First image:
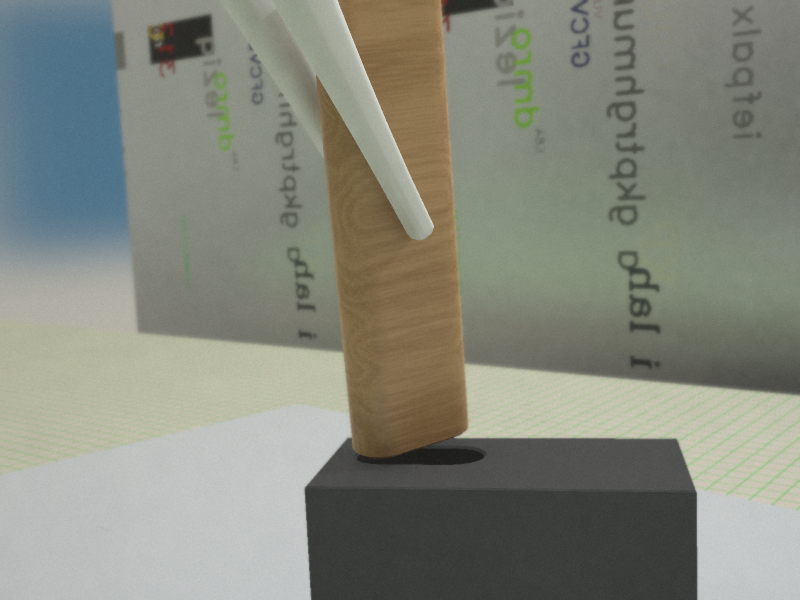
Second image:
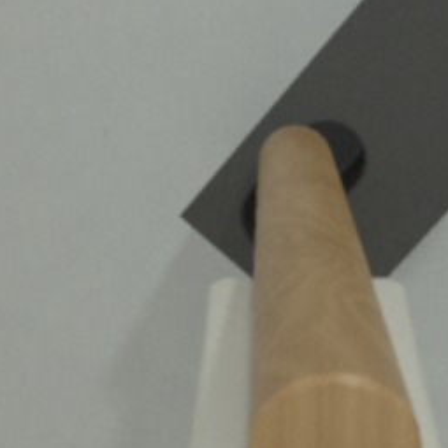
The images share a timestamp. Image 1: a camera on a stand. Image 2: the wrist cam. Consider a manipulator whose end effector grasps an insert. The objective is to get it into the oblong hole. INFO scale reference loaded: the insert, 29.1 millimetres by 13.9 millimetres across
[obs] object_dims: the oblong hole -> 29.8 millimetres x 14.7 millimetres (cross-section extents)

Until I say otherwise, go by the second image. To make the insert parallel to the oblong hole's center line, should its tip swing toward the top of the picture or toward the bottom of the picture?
down
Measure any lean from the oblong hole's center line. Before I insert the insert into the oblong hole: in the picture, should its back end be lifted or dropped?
Lifted
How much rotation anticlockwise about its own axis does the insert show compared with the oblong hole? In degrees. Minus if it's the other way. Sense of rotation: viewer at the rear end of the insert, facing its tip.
+40
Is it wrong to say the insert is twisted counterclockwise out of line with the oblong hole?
No
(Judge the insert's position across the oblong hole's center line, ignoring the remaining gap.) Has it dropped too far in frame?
Yes
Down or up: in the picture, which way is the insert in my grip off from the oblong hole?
down
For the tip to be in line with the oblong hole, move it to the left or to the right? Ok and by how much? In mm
1.2 mm right
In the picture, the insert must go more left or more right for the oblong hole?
More right
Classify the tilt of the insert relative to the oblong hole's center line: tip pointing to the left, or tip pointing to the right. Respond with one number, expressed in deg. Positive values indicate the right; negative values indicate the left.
-6
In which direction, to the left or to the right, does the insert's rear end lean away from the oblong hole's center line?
right
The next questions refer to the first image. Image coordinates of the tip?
(411, 437)
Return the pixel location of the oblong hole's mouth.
(419, 454)
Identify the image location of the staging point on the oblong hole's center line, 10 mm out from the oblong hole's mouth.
(418, 412)
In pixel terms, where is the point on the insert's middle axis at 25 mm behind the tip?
(403, 335)
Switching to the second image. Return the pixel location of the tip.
(295, 198)
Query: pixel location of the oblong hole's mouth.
(302, 188)
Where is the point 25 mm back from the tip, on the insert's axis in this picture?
(299, 239)
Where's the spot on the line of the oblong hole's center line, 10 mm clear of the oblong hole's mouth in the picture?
(299, 197)
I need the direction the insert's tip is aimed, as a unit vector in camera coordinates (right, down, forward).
[0.03, -0.21, 0.98]
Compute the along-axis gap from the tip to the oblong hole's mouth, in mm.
4.0
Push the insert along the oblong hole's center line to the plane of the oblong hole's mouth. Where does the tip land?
(296, 195)
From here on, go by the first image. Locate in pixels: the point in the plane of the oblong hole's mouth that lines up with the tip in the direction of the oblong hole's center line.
(412, 454)
